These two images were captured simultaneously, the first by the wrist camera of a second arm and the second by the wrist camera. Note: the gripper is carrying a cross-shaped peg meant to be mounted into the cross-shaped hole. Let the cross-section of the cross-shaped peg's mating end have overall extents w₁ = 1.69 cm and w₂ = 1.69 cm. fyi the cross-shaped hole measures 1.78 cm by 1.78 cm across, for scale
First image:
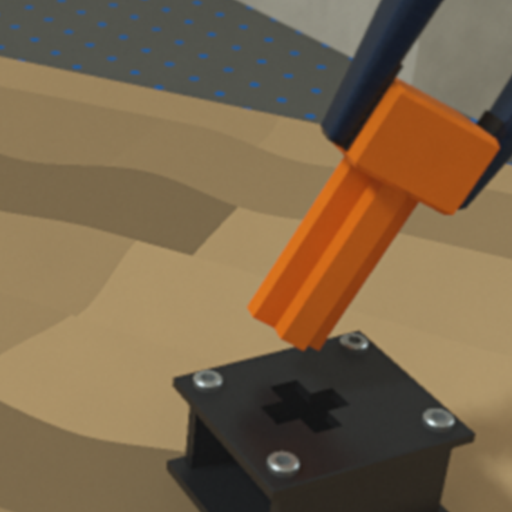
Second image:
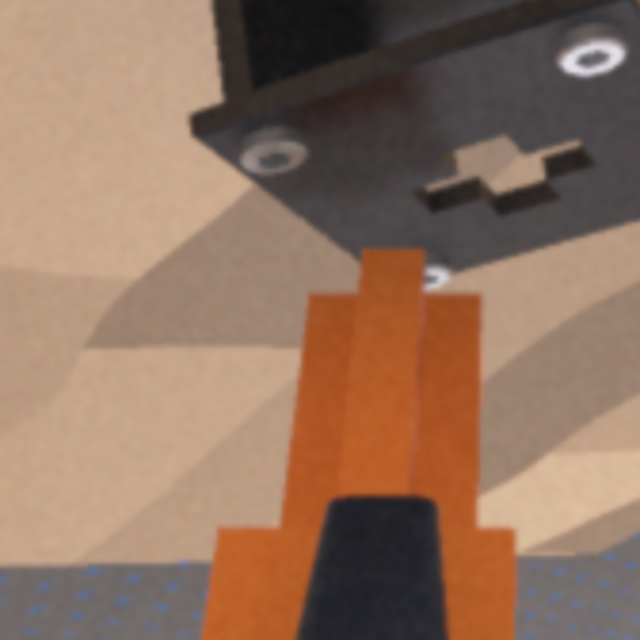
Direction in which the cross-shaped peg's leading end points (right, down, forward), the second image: [0.00, -0.75, 0.66]
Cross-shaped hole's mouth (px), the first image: (305, 405)
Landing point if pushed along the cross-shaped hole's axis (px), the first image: (277, 372)

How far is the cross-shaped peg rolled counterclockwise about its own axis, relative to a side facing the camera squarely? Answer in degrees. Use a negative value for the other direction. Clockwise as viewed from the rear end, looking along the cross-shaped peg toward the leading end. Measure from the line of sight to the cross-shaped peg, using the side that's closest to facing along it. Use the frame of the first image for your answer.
24.3
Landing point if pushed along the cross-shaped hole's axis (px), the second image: (380, 210)

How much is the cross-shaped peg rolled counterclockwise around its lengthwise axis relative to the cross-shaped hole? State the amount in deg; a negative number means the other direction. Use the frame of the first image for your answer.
-21.6
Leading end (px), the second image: (396, 315)
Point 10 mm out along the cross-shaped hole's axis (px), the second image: (519, 269)
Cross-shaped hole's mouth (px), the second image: (503, 178)

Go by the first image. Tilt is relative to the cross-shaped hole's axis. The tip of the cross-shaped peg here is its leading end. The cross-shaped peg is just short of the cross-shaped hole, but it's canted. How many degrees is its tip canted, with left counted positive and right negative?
+25.0°

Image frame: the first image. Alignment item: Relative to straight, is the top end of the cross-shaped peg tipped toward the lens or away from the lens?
The top end is tipped 18.3° away from the lens.
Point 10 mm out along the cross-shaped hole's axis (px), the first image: (310, 367)
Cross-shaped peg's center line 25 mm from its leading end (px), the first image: (347, 231)

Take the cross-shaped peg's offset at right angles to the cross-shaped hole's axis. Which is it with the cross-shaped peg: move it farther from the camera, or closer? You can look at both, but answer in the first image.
Move it closer to the camera, 11.1 mm.

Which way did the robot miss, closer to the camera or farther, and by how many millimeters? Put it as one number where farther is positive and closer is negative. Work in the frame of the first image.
+11.1 mm
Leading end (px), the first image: (282, 328)

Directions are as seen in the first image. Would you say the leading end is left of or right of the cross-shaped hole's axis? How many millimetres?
6.8 mm left

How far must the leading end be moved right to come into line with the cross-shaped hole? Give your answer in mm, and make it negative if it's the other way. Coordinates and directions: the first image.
6.8
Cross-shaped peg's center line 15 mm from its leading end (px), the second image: (388, 420)
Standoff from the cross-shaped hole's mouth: 11.4 mm
